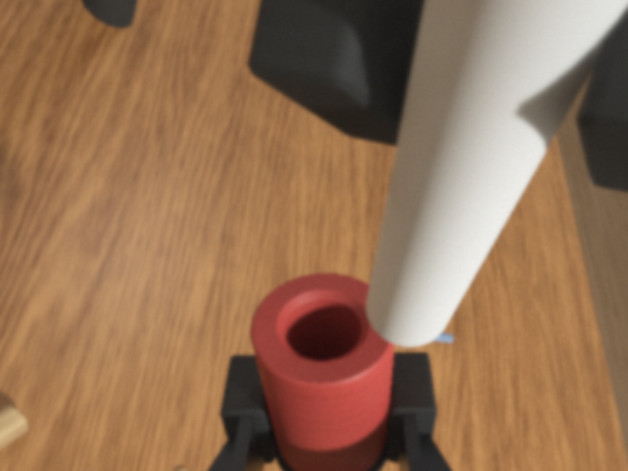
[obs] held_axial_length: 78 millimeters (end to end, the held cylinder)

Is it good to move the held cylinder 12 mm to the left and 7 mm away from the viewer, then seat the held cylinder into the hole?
No. Swing the held cylinder's rear end 4 degrees to the left and 17 degrees away from the viewer, pivoting on its tip. Then make that move, and guide it straight in.
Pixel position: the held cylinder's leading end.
(407, 307)
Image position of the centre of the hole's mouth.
(322, 324)
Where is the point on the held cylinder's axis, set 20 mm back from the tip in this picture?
(438, 224)
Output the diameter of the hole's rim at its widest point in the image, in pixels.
79
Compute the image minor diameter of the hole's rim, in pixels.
61
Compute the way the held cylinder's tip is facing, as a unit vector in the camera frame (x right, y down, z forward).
[-0.03, 0.28, 0.96]
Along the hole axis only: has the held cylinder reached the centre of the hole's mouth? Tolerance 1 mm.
No
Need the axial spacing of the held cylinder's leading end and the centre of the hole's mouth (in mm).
13
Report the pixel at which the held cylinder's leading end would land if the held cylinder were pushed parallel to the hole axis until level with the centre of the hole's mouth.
(401, 361)
